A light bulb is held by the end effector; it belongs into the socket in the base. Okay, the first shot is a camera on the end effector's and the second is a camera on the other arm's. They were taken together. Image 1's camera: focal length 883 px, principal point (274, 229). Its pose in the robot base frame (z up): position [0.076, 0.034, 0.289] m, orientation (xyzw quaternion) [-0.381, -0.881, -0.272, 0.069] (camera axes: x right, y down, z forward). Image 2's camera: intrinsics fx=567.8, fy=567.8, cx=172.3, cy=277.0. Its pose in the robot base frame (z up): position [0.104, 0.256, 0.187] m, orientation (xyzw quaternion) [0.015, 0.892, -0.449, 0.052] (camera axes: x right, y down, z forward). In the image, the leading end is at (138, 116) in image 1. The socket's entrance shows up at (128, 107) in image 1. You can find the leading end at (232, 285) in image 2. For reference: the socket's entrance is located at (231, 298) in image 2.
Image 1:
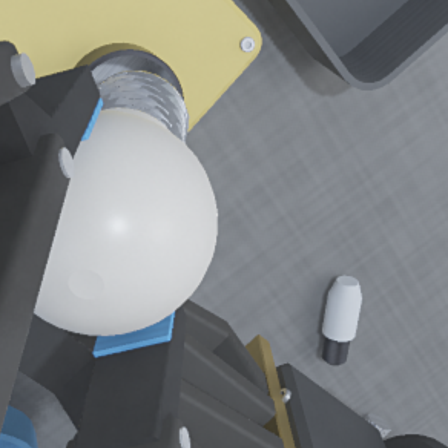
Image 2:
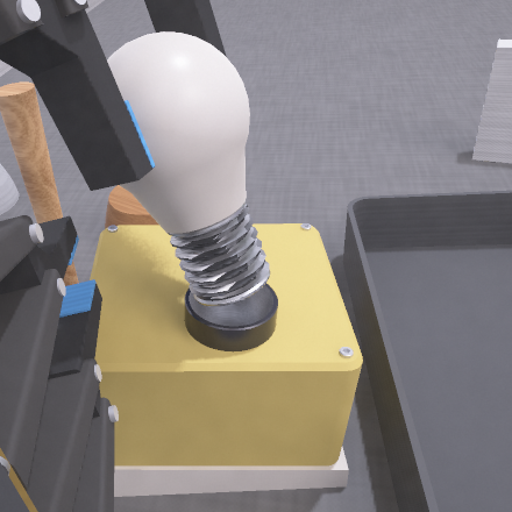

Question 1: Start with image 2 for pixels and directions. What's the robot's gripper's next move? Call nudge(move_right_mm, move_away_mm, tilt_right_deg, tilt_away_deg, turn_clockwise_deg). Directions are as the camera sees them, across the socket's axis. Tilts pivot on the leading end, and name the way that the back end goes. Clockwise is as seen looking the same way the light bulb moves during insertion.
nudge(-0.2, 1.1, 21, -9, 0)
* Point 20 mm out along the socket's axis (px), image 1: (149, 128)
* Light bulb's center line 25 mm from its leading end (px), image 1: (125, 159)
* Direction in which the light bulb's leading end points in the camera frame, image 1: [-0.01, -0.50, 0.87]
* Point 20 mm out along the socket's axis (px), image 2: (233, 246)
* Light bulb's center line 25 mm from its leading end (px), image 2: (204, 214)
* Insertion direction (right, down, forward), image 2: [0.02, 0.80, 0.60]
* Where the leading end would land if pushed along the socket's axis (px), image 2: (231, 300)
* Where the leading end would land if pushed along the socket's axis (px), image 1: (132, 110)
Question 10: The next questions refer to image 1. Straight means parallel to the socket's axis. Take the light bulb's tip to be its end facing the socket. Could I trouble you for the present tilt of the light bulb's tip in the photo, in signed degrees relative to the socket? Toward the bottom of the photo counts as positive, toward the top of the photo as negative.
-7°
